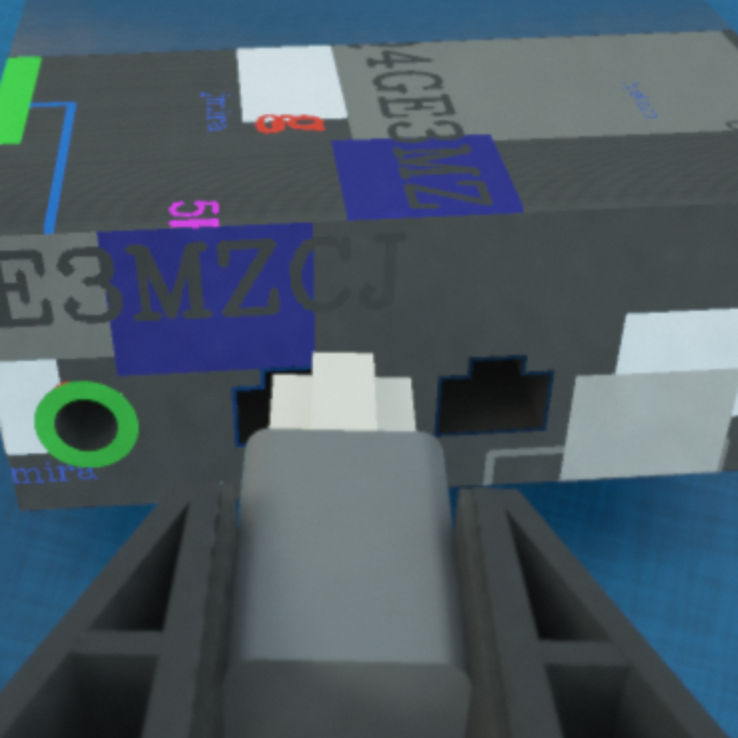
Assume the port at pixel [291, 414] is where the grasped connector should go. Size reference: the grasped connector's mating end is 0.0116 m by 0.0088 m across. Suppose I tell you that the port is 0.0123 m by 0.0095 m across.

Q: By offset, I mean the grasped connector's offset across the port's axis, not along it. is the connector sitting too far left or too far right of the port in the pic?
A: too far right
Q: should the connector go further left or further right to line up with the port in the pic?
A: further left
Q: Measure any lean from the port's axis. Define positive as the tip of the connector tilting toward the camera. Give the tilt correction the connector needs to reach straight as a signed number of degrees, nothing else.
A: 4
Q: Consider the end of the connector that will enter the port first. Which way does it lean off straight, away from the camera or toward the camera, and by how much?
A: Away from the camera, 4°
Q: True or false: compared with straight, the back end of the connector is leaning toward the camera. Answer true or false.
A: true
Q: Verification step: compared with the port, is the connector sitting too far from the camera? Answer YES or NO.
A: NO
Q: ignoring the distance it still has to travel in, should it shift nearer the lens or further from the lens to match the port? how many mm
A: further from the lens, 17.9 mm
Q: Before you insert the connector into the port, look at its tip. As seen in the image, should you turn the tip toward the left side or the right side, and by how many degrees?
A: The left side, 5 degrees
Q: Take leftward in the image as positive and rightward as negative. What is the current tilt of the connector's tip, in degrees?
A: -5°
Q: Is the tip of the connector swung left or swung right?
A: It's swung right.
